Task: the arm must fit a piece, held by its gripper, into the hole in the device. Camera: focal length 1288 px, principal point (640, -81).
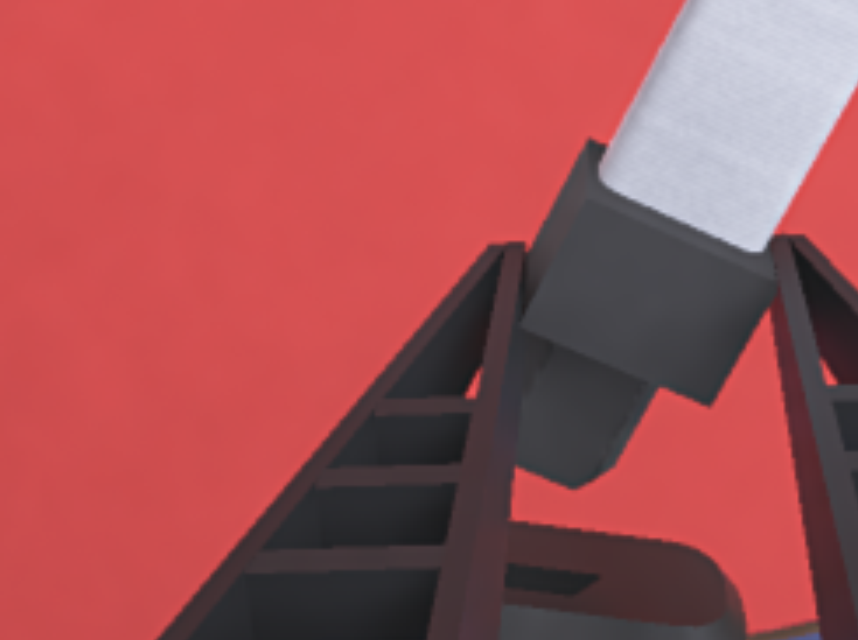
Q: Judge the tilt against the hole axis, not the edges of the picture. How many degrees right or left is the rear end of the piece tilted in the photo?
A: 17° right.
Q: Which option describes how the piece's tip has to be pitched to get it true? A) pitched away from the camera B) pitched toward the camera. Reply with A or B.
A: B
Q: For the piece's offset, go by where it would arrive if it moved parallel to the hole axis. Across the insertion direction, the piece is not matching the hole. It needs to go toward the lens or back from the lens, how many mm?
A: Toward the lens, 6 mm.
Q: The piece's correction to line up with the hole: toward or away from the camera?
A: Toward
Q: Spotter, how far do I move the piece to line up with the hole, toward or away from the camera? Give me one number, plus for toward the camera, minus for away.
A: +6 mm
